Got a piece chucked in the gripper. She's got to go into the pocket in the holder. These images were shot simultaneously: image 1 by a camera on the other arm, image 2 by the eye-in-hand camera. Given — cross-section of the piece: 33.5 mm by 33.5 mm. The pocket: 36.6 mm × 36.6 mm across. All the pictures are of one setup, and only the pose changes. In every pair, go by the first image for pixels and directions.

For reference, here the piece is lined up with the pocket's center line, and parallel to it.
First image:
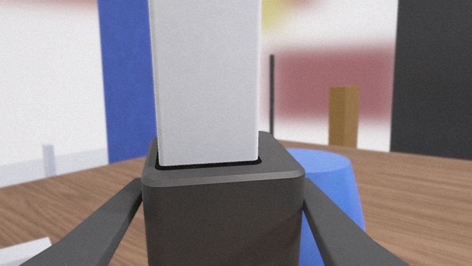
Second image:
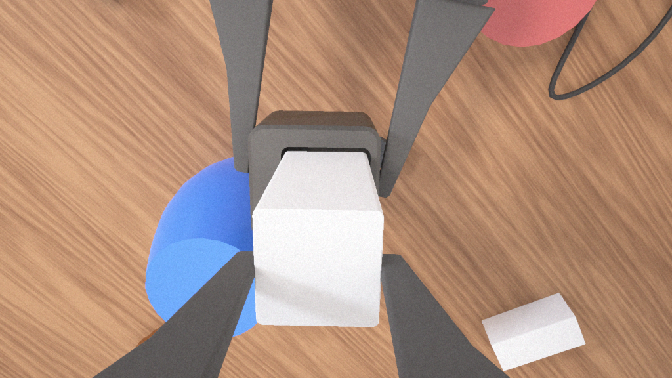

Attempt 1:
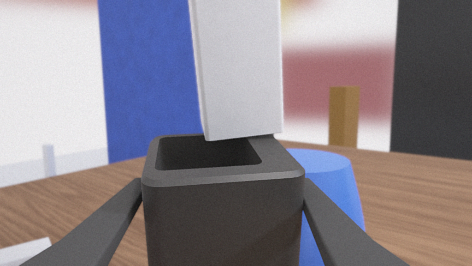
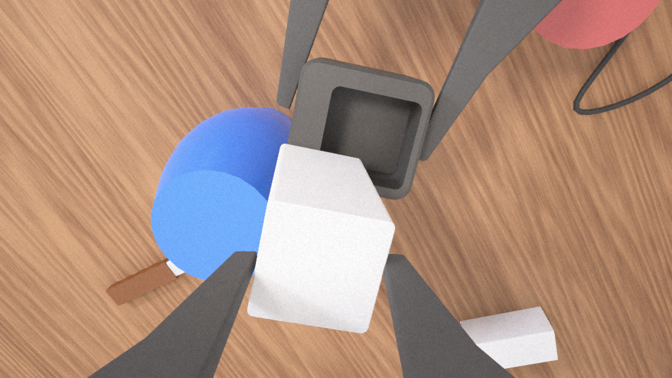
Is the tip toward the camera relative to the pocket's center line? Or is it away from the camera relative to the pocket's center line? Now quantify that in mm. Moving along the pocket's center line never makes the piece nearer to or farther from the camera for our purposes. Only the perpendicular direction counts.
Away, 27.1 mm
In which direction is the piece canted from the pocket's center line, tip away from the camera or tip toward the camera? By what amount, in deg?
Away, 1°
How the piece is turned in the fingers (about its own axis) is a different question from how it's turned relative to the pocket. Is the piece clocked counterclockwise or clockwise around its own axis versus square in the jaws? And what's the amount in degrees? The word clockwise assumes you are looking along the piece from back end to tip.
Clockwise, 12°
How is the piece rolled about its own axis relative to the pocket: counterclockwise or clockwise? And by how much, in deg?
Clockwise, 1°
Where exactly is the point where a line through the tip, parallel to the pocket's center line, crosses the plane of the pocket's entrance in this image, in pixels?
(239, 129)

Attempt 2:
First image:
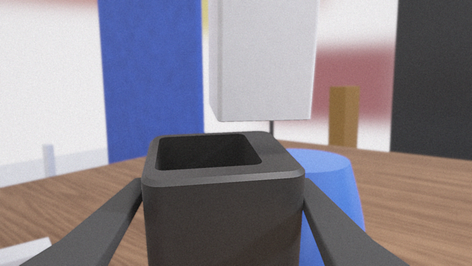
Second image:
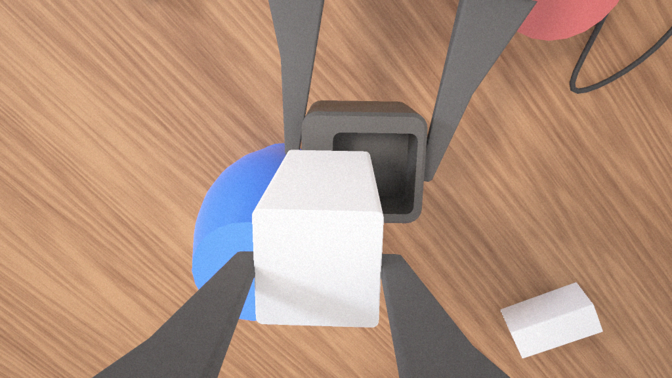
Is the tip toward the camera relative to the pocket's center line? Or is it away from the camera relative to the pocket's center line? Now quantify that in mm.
Away, 6.7 mm
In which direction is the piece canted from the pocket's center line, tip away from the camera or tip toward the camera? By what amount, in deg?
Toward, 1°
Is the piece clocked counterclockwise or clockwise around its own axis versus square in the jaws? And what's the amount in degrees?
0°
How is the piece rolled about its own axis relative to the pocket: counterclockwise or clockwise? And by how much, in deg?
0°
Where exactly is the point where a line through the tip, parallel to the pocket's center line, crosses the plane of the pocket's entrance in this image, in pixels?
(254, 143)

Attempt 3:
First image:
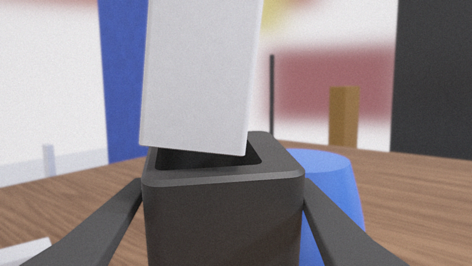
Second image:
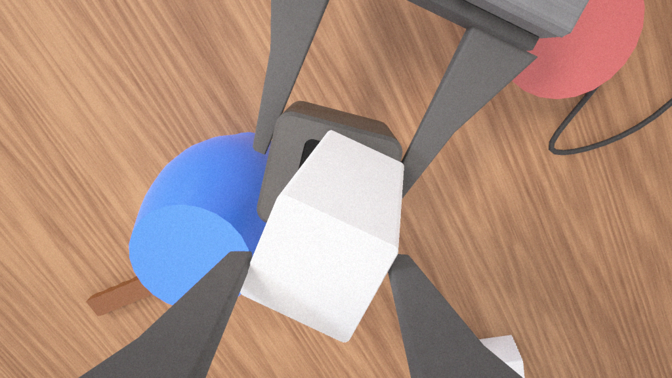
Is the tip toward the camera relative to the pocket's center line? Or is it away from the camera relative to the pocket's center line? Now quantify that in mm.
Toward, 6.0 mm
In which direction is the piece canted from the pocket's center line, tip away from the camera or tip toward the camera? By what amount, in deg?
Toward, 7°
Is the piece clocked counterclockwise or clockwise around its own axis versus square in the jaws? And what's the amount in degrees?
Clockwise, 22°
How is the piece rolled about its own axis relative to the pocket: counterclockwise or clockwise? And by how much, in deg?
Clockwise, 9°
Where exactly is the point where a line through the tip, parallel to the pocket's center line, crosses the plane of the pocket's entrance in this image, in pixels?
(197, 155)

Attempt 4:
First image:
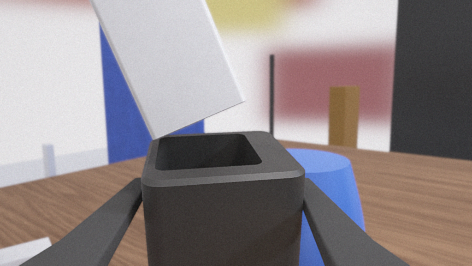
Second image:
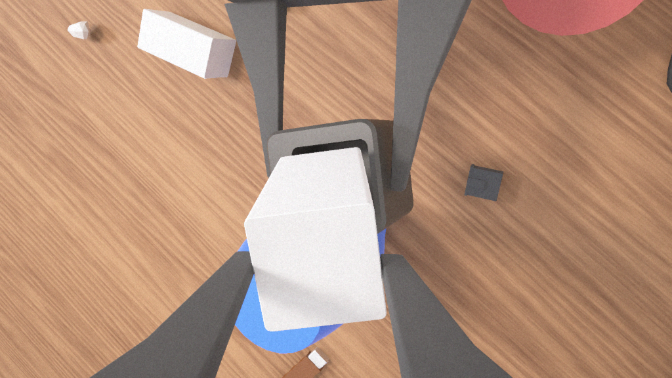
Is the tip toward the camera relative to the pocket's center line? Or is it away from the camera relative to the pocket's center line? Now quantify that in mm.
Away, 1.4 mm
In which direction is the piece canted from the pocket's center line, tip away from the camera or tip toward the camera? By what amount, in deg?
Toward, 11°
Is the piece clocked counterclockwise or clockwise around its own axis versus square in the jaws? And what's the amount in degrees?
Counterclockwise, 9°
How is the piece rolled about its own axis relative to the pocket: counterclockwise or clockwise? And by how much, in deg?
Clockwise, 1°
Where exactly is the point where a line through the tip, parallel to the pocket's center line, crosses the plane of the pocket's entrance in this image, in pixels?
(201, 148)
